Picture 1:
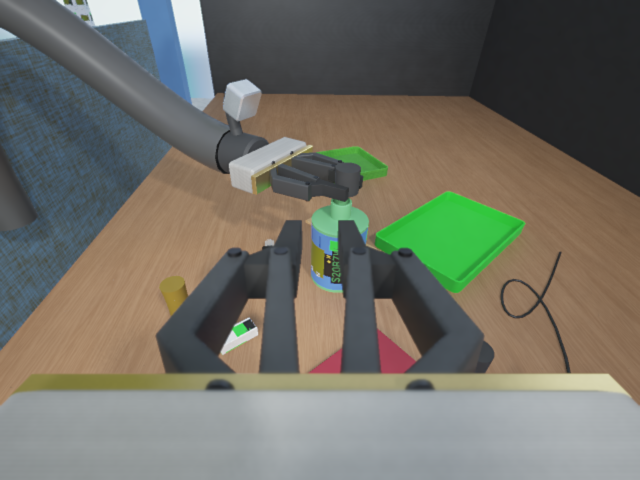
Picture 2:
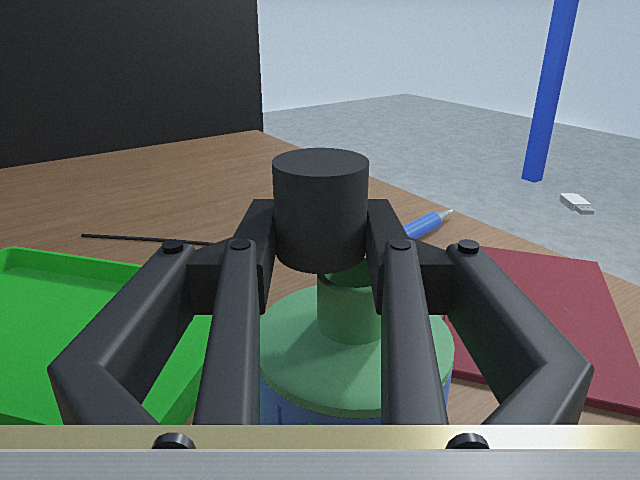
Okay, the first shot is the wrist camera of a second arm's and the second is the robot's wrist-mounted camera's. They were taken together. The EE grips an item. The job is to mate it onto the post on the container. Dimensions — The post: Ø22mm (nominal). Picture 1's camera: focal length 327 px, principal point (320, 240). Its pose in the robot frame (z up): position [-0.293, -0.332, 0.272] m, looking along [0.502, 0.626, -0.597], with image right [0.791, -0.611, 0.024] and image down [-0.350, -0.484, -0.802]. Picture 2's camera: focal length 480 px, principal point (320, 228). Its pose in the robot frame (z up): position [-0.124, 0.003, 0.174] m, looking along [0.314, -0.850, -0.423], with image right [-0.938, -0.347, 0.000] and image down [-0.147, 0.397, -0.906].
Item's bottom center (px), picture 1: (346, 191)
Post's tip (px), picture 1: (341, 200)
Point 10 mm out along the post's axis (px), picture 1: (342, 192)
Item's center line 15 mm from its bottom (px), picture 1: (347, 178)
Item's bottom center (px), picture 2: (320, 252)
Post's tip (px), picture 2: (354, 271)
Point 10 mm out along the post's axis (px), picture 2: (355, 240)
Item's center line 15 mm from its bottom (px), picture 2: (320, 203)
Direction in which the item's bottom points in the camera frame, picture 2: [0.00, 0.91, 0.42]
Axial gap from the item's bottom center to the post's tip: 6.4 mm
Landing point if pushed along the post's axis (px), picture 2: (320, 271)
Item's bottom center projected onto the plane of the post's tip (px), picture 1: (345, 196)

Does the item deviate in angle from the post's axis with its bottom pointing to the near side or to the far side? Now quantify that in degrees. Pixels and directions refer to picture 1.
0°

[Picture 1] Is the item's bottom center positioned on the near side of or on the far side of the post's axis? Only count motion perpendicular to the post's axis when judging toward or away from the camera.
Far side

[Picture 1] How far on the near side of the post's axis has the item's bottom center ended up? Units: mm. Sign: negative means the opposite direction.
-8.9

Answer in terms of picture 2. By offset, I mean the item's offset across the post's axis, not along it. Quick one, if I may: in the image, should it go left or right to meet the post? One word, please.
right

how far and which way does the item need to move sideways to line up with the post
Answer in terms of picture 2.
9.9 mm right
